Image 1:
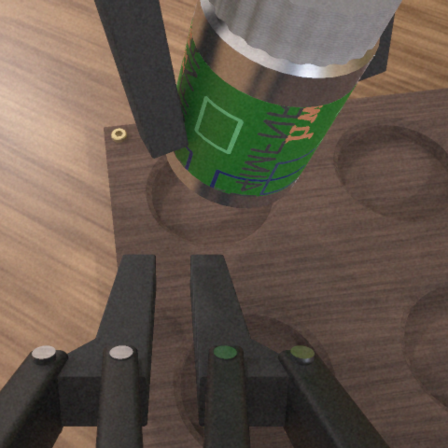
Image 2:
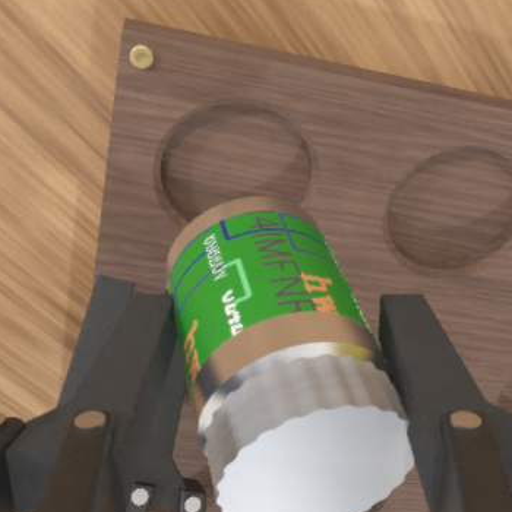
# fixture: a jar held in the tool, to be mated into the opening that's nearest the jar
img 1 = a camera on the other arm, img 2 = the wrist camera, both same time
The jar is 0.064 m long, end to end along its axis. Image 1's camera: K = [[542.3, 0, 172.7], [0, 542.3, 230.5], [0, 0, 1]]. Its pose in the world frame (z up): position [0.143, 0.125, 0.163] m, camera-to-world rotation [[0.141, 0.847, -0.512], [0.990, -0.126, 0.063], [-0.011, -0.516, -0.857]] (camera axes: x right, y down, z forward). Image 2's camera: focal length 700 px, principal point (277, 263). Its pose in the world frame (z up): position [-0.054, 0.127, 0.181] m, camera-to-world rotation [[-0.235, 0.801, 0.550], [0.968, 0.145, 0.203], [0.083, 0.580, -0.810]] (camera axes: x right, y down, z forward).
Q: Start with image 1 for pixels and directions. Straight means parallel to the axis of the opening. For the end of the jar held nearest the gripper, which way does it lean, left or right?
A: right
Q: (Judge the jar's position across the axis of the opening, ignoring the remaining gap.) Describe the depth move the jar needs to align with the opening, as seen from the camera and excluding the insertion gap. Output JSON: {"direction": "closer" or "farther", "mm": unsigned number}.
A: {"direction": "farther", "mm": 6.8}
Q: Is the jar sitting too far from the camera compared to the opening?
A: No
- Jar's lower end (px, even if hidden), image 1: (231, 154)
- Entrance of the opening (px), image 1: (212, 189)
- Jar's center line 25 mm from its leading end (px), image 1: (256, 93)
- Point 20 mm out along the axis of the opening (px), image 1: (215, 152)
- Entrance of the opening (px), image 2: (237, 177)
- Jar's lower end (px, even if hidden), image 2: (245, 260)
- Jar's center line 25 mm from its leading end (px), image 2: (269, 328)
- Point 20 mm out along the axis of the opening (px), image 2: (240, 215)
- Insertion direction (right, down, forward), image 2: [-0.08, -0.58, 0.81]
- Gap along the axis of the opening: 28.2 mm
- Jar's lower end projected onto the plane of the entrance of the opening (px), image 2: (241, 202)
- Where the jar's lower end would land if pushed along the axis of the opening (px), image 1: (224, 206)
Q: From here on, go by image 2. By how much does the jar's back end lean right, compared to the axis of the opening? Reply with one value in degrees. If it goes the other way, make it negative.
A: 9
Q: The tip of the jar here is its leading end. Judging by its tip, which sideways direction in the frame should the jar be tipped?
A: Right
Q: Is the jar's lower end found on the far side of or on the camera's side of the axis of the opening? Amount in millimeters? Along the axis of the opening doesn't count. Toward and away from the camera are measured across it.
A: 8.2 mm to the far side
